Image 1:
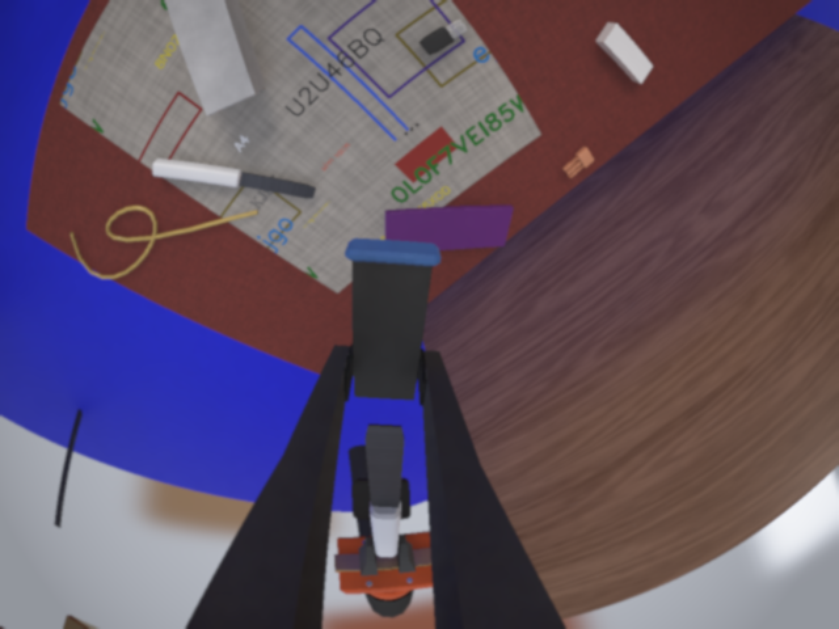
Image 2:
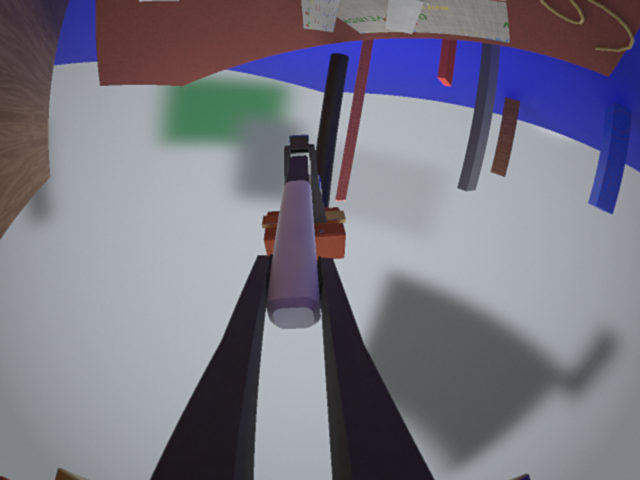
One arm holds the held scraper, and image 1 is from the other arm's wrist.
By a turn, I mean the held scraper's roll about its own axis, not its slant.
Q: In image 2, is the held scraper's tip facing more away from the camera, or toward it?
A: away
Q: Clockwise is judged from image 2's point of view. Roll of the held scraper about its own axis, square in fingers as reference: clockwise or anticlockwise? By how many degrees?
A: anticlockwise, 7°
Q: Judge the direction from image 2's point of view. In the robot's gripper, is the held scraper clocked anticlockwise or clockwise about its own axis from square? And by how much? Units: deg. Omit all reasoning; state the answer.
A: anticlockwise, 7°
